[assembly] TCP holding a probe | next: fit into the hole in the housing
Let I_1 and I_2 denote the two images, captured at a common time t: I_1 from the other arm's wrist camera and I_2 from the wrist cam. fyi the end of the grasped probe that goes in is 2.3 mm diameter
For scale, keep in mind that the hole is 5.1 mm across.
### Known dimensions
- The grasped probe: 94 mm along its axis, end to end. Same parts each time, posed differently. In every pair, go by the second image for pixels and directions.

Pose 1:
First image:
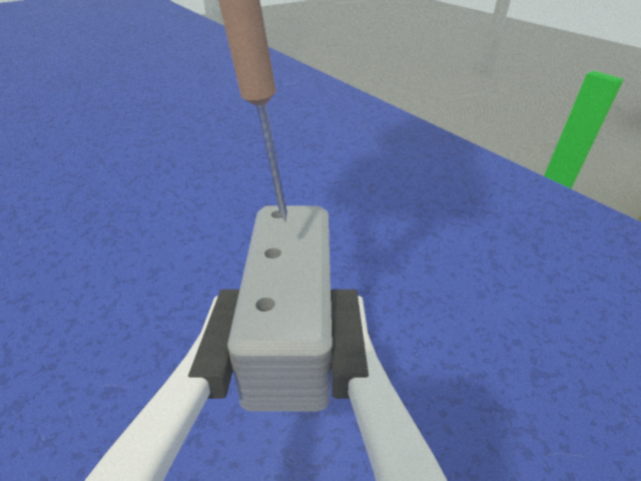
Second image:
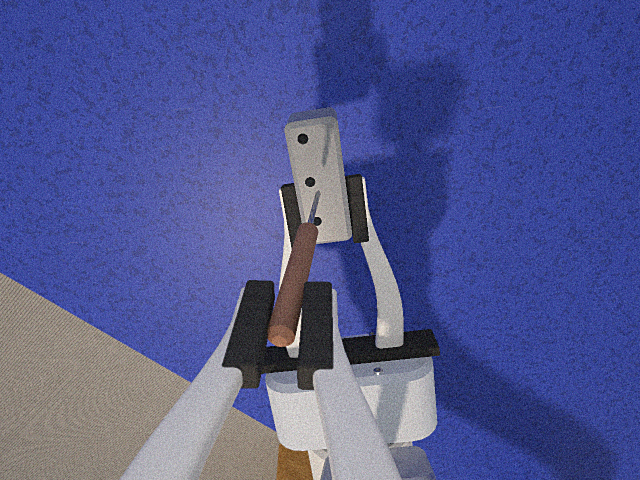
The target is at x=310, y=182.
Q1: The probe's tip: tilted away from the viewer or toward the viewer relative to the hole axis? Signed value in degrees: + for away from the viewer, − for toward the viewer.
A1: -5

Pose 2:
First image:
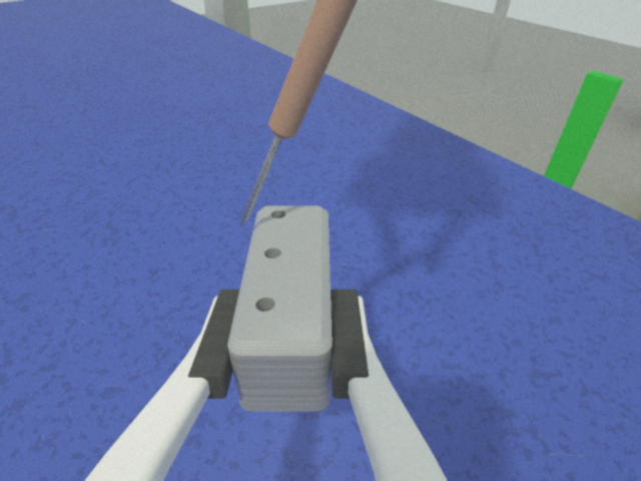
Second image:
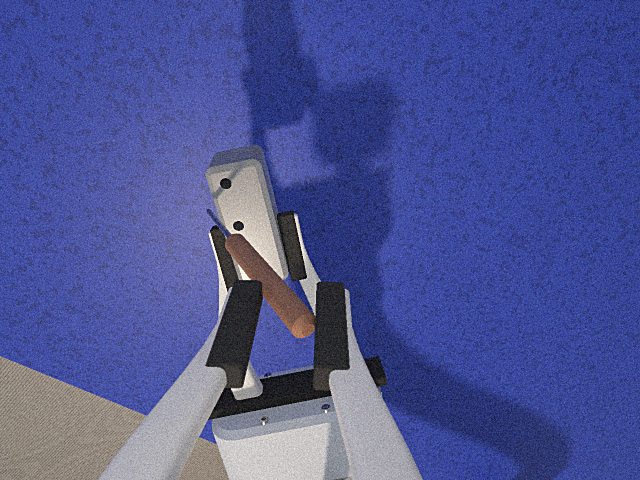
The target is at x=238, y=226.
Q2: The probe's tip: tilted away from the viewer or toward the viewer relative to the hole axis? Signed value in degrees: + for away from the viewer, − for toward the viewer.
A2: 9

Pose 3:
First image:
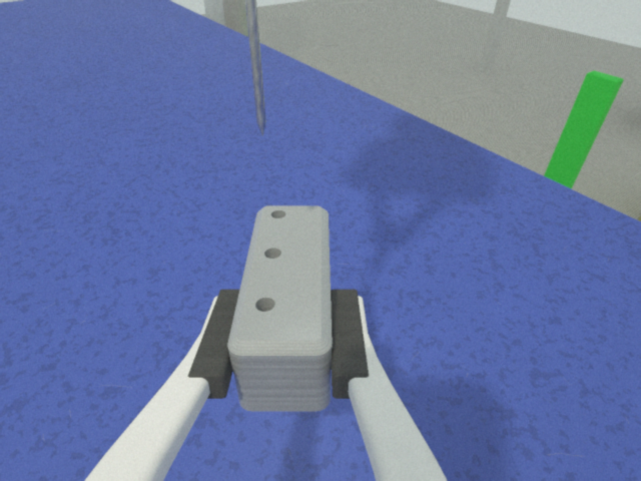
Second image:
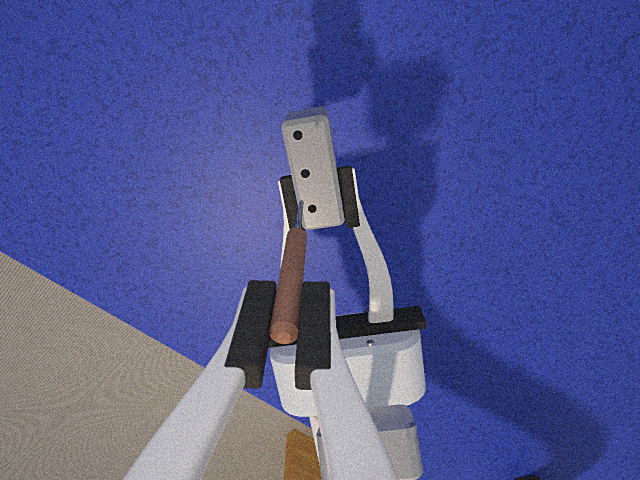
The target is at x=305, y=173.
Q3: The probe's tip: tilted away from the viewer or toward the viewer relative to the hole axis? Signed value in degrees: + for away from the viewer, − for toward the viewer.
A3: 0

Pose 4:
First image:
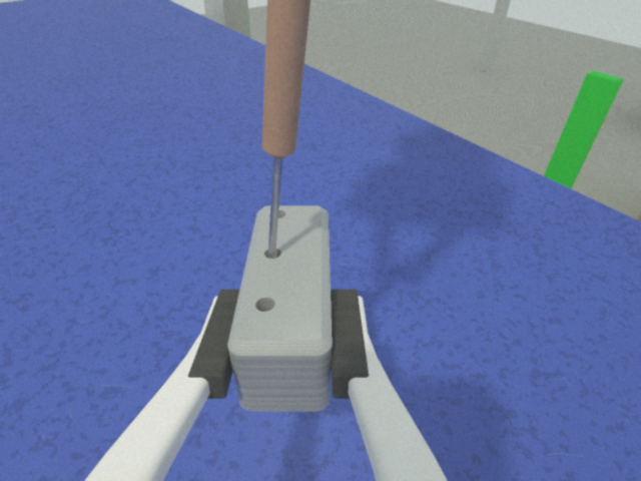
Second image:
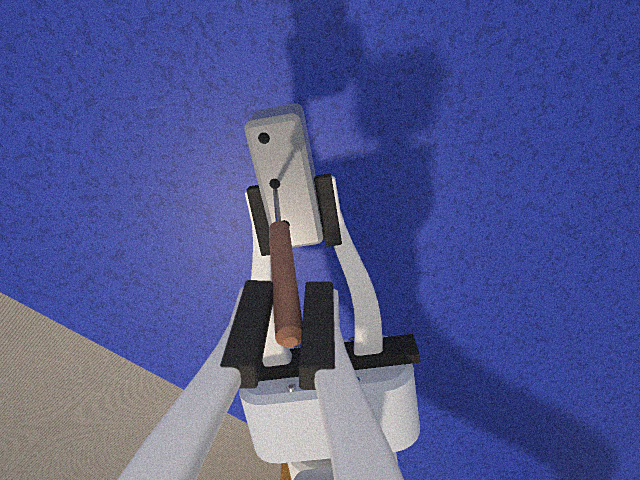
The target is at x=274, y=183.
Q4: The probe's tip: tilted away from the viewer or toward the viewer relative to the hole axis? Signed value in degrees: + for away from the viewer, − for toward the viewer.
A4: -2
